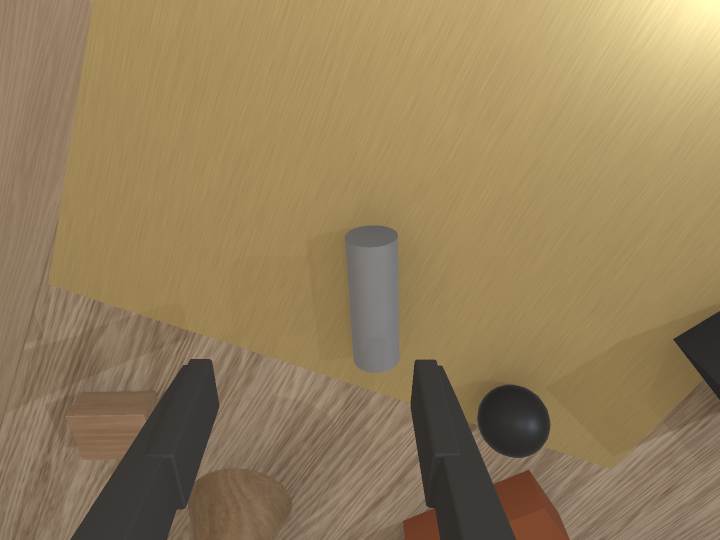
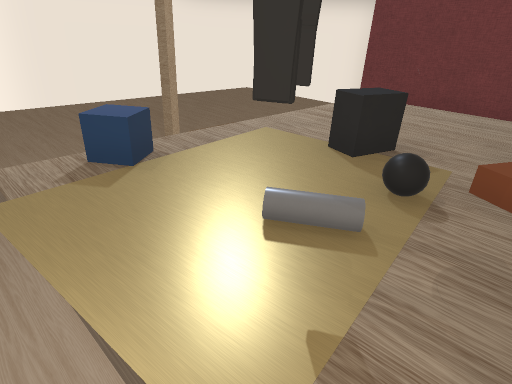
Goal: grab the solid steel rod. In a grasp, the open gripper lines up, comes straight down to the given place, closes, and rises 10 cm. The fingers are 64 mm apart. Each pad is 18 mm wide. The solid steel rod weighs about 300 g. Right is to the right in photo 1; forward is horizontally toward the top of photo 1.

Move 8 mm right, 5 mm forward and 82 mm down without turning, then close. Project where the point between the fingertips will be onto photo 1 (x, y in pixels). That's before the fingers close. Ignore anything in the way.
[341, 257]

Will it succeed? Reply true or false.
false

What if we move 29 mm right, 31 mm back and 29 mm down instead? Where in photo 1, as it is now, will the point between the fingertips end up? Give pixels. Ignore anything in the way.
[391, 391]

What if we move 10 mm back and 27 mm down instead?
[320, 356]

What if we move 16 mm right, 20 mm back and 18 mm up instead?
[364, 469]

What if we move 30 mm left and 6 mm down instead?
[225, 372]

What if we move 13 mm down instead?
[317, 358]

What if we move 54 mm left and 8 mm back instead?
[153, 404]

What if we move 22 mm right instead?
[382, 382]

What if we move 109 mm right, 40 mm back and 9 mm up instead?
[623, 481]
